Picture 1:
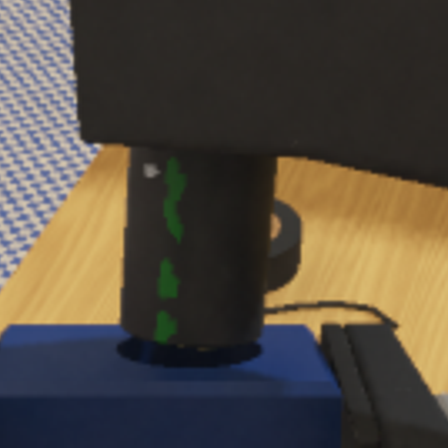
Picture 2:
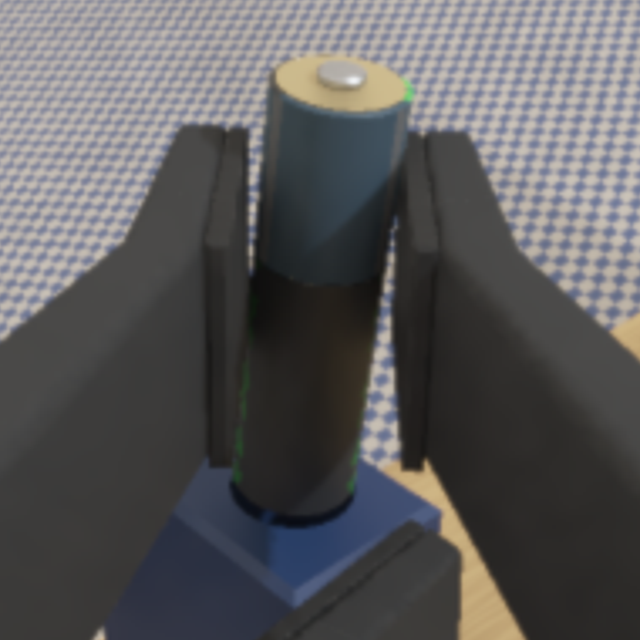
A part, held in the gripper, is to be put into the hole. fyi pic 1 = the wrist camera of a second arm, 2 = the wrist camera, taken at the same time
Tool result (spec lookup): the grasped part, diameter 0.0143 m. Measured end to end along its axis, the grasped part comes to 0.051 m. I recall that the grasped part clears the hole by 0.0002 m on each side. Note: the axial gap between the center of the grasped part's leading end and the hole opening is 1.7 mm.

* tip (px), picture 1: (190, 331)
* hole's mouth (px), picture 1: (189, 348)
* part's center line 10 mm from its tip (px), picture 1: (197, 231)
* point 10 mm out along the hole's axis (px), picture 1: (190, 249)
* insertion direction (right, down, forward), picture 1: [0.00, 0.96, 0.29]
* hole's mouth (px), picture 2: (292, 486)
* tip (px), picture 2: (293, 475)
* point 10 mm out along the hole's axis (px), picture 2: (297, 416)
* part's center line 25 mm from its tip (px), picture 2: (315, 295)
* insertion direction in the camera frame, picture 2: [-0.07, 0.89, 0.45]
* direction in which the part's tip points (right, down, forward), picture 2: [-0.11, 0.87, 0.49]
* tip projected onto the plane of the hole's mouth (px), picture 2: (293, 487)
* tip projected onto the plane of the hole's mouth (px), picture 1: (190, 348)
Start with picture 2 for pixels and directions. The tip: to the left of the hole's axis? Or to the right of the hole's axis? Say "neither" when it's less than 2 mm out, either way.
neither
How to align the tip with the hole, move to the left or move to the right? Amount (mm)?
0.1 mm left
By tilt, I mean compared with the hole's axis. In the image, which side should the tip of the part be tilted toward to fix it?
Right
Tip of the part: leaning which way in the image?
Left
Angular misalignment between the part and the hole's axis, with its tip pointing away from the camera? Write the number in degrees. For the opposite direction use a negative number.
3
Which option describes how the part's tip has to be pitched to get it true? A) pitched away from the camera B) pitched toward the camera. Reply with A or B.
B
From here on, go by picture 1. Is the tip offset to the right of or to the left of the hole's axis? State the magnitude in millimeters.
0.1 mm right
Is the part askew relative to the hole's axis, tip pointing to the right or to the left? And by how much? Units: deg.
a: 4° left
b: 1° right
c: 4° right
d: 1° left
a
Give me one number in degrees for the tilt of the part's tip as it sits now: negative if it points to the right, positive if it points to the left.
+4°
